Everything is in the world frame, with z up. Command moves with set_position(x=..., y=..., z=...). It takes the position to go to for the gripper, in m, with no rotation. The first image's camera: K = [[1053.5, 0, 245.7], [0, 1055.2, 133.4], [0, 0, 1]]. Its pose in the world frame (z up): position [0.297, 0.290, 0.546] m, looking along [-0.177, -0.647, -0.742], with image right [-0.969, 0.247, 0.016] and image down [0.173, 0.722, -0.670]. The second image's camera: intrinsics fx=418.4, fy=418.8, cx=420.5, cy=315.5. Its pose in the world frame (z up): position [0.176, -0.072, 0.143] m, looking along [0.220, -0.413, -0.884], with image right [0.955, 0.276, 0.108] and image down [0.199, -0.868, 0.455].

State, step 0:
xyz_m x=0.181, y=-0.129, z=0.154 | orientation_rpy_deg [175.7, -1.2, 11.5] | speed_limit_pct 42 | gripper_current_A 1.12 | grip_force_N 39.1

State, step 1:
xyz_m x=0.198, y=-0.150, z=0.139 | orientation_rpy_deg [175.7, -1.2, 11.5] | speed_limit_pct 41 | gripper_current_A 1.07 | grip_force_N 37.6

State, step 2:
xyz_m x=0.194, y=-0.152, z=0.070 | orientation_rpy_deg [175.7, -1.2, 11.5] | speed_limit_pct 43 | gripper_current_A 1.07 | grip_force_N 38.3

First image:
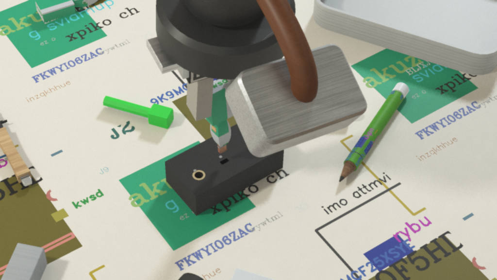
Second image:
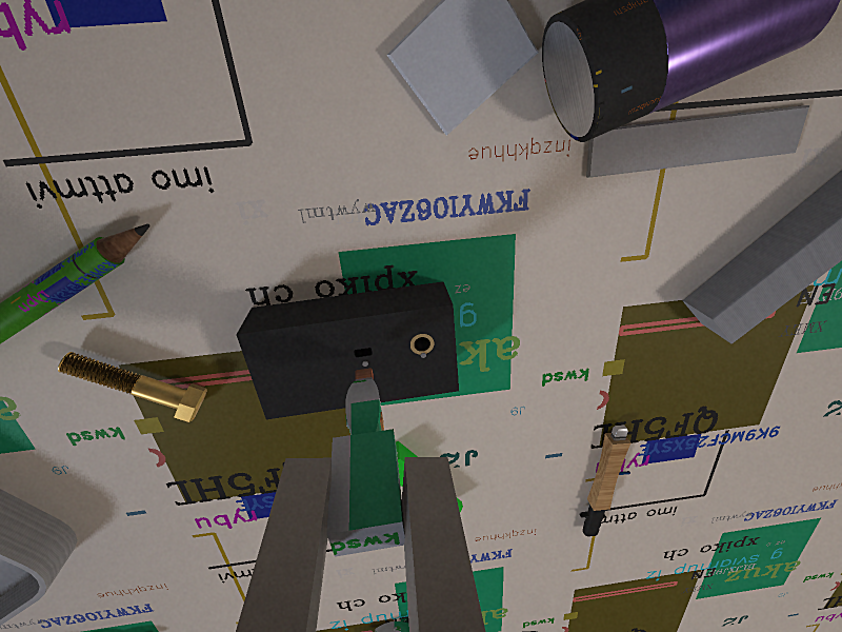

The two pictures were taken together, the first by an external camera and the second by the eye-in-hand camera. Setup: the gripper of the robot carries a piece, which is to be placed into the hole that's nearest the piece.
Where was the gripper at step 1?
x=0.198, y=-0.150, z=0.139
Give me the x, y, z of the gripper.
x=0.194, y=-0.152, z=0.070
